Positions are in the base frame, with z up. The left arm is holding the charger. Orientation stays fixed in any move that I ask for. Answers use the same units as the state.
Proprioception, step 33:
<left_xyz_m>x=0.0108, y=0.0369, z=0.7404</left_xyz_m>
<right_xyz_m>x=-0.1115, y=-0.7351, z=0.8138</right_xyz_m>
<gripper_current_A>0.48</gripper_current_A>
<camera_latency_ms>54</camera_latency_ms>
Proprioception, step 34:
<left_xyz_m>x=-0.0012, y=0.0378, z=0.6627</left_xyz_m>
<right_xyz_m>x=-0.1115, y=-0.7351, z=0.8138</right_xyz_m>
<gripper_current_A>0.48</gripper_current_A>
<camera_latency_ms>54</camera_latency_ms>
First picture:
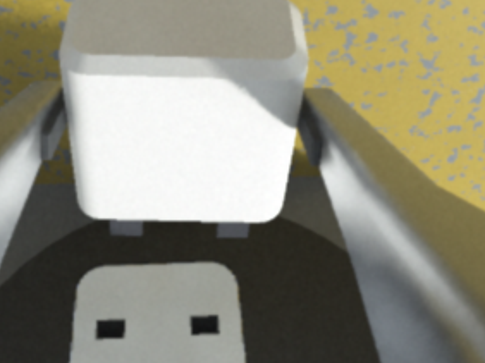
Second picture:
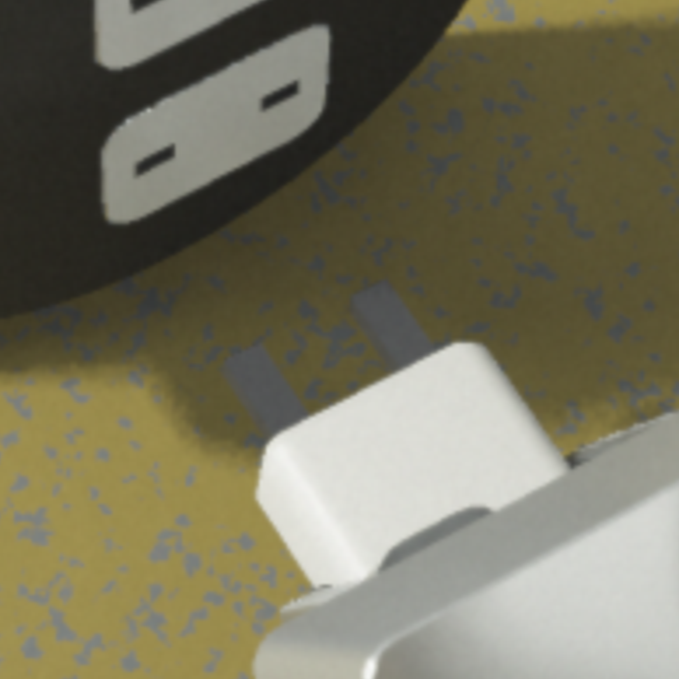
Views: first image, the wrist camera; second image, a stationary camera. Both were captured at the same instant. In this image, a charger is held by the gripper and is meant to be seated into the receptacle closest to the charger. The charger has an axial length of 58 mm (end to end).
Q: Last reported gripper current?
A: 0.48 A
